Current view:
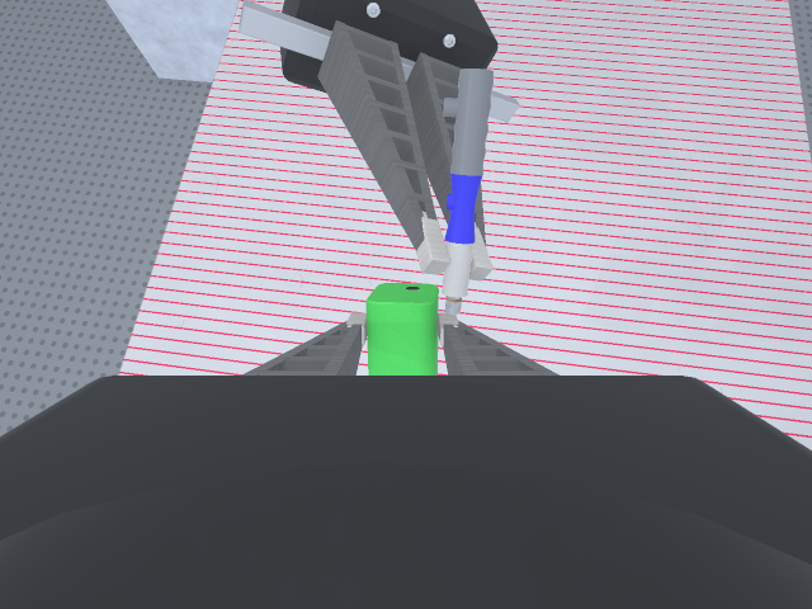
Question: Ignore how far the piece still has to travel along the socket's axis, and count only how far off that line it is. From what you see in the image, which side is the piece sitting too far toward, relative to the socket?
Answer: The right
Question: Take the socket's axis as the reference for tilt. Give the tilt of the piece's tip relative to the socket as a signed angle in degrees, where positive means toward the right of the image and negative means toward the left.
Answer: -4°
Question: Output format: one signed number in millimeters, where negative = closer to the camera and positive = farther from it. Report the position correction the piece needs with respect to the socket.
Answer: 30.6
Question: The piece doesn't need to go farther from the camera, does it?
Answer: Yes, it does.
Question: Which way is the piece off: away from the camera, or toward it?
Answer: toward
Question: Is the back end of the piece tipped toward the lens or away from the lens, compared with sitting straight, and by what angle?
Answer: Toward the lens, 4°
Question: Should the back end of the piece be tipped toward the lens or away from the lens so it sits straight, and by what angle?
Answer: Away from the lens, 4°
